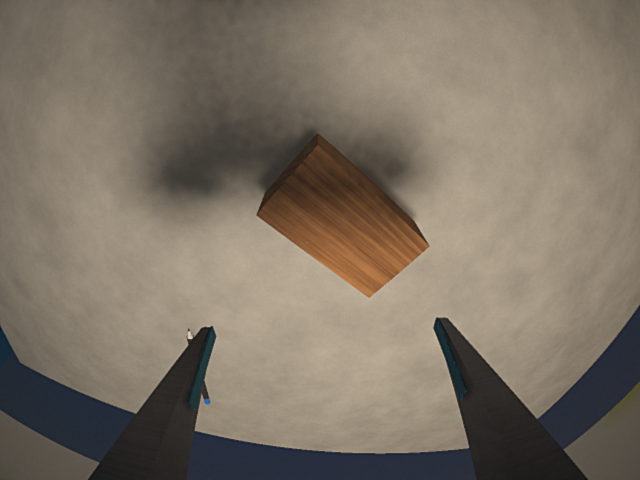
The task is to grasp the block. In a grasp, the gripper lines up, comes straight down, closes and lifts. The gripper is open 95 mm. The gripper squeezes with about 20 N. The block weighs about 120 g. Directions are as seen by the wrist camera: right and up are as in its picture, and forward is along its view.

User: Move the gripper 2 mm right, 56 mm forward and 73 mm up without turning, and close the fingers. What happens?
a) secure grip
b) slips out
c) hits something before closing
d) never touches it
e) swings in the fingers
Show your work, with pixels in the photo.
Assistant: Open fingertips: (246, 184) and (404, 178)
Their height above the table: 30 mm
Way in: clear.
The fingers overlap it by 7 mm from their tips.
They meet a corner or a slope.
That's too steep for friction to hold.
Answer: b
